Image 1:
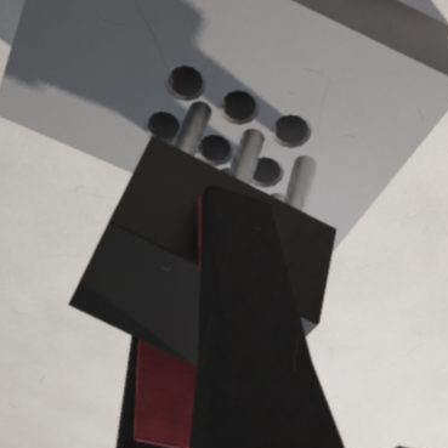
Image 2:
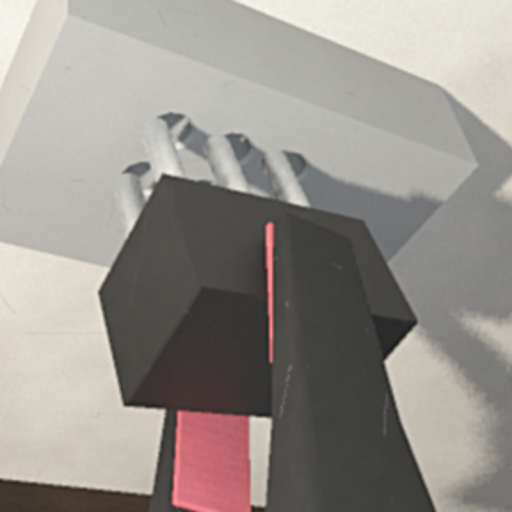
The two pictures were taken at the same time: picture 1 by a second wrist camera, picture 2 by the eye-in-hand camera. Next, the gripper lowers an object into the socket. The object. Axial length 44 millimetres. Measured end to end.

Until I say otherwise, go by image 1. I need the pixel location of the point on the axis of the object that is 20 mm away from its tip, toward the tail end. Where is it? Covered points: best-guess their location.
(218,221)
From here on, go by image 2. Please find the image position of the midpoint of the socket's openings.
(216,174)
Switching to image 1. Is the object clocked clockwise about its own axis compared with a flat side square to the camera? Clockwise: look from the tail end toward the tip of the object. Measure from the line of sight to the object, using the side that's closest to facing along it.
Yes
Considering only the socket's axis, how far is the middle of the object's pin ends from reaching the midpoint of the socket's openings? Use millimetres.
3.9 mm
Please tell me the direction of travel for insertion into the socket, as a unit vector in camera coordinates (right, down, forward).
[0.15, -0.65, 0.74]
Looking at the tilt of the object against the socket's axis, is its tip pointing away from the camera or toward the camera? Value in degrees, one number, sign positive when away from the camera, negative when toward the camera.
-4
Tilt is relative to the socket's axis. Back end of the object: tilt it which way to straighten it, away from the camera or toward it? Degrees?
Toward the camera, 4°
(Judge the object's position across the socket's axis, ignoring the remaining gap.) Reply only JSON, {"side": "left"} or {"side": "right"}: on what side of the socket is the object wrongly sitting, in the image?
{"side": "right"}
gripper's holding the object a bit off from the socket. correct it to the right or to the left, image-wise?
to the left
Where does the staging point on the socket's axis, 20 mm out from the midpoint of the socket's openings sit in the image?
(215,186)
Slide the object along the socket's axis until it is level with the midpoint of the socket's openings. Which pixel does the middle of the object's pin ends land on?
(242,147)
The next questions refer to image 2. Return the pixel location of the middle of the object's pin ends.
(201,172)
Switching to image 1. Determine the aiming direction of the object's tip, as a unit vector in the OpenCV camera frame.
[0.27, -0.67, 0.69]
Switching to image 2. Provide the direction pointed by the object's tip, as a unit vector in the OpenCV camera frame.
[-0.26, -0.71, 0.66]
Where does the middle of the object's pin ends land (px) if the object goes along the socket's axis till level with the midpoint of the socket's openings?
(198,157)
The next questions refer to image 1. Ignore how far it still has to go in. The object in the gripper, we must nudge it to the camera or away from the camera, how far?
To the camera, 3.8 mm.
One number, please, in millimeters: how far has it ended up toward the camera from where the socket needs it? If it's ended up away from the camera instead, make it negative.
-3.8 mm
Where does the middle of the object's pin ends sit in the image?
(240,157)
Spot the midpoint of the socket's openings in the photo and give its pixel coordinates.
(226,129)
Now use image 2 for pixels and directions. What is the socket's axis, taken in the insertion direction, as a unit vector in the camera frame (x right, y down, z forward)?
[-0.14, -0.75, 0.64]
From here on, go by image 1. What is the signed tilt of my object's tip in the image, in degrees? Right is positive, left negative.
7°
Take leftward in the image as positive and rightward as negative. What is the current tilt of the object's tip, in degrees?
-7°
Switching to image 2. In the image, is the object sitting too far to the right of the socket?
No
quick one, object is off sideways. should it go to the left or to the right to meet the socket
to the right
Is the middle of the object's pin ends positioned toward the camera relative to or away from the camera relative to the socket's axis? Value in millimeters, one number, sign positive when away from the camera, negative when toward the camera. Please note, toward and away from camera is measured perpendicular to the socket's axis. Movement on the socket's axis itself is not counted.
-4.8
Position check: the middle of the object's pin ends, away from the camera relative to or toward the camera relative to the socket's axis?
Toward
